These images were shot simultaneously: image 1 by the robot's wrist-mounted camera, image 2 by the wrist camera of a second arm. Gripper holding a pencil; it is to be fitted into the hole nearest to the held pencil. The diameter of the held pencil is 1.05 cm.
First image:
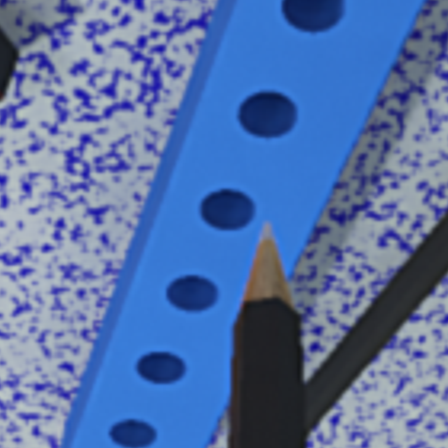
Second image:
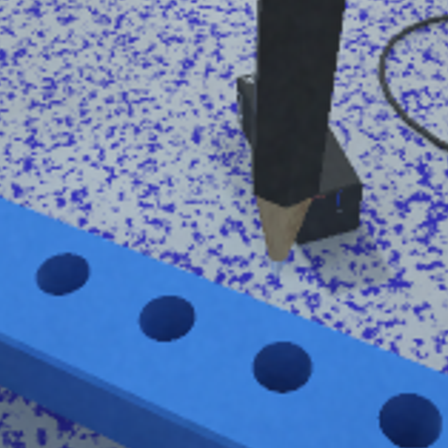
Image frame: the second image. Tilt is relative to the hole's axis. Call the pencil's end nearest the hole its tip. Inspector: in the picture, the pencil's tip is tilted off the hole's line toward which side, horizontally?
Left
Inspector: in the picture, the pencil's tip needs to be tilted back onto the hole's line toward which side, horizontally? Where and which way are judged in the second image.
Right
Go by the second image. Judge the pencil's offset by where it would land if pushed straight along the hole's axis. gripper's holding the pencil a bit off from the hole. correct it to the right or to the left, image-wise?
to the right
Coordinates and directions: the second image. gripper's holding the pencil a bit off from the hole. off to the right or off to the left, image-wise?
to the left
